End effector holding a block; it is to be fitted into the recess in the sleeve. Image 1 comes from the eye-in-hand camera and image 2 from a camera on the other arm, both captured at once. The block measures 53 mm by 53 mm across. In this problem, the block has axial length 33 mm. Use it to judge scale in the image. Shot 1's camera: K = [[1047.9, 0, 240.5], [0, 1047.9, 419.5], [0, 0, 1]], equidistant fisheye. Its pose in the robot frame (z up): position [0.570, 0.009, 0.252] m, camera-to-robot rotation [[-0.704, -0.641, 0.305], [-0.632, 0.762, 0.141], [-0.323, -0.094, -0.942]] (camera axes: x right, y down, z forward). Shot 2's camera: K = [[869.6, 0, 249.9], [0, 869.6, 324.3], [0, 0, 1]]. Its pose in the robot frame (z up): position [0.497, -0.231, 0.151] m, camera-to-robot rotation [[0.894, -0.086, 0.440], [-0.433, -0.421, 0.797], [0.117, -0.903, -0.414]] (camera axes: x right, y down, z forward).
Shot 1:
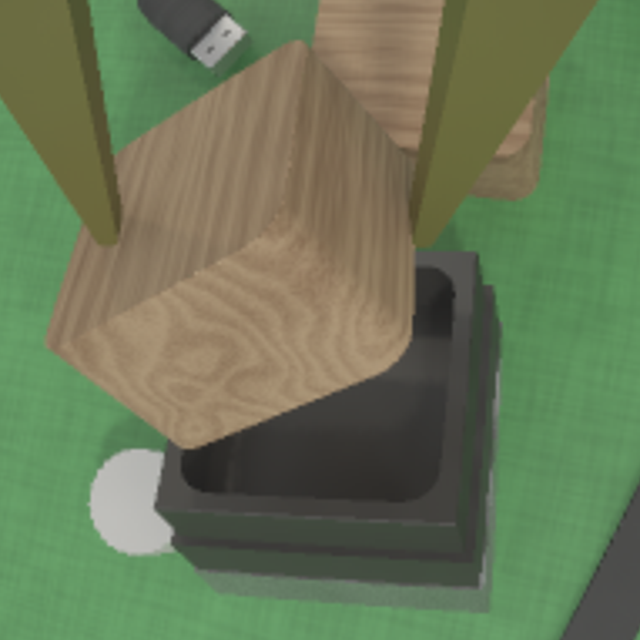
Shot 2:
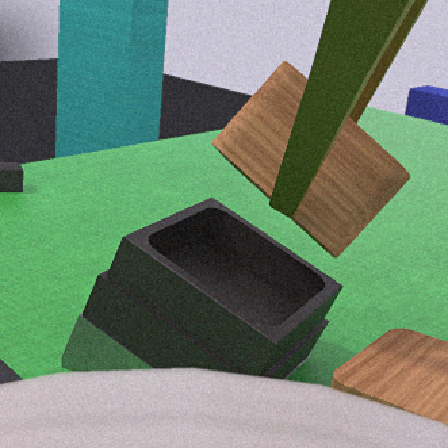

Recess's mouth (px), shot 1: (319, 376)
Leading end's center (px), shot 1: (296, 300)
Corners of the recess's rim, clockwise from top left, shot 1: (219, 269), (457, 265), (437, 503), (174, 491)
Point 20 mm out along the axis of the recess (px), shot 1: (295, 327)
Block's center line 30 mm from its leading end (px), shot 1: (187, 199)
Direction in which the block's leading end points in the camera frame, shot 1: [0.65, 0.52, 0.56]
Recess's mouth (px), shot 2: (241, 262)
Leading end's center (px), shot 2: (276, 204)
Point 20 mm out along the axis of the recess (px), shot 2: (265, 215)
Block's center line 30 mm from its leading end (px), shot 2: (338, 136)
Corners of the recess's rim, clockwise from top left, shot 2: (140, 239), (215, 204), (330, 282), (271, 331)
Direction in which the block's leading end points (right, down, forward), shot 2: [-0.67, 0.74, 0.10]
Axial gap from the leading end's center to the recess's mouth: 26 mm
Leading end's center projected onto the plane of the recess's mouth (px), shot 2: (244, 266)
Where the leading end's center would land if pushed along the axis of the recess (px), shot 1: (326, 366)
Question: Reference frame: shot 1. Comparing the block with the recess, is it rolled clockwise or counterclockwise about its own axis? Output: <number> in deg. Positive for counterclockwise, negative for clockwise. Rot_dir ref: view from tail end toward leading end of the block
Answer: 8
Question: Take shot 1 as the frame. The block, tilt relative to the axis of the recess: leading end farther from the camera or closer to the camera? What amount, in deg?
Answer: Closer, 21°
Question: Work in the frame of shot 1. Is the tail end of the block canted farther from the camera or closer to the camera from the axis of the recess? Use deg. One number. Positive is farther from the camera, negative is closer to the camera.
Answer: 21
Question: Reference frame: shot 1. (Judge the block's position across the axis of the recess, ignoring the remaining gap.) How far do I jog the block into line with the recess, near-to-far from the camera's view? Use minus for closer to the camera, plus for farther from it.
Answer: -1 mm
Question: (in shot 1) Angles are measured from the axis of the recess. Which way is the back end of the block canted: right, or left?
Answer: It's canted left.
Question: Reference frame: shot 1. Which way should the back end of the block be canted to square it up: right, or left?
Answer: It should be canted right.
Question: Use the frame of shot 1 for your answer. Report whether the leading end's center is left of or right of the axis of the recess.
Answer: Right
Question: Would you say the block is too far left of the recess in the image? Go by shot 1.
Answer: No
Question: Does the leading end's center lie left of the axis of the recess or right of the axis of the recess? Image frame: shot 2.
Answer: Right
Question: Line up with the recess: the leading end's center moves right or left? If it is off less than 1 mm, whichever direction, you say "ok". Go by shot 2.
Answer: Left
